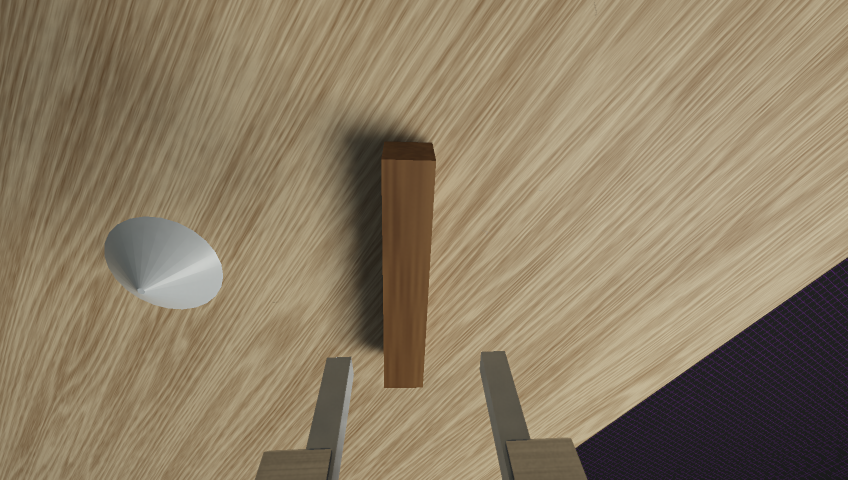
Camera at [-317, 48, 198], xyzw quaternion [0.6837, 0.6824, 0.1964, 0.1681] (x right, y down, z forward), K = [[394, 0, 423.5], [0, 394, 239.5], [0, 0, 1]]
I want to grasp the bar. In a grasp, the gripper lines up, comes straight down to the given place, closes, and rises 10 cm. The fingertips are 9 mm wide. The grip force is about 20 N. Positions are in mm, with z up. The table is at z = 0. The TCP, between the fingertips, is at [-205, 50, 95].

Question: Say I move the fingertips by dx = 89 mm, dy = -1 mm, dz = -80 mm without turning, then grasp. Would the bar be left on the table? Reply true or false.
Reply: false
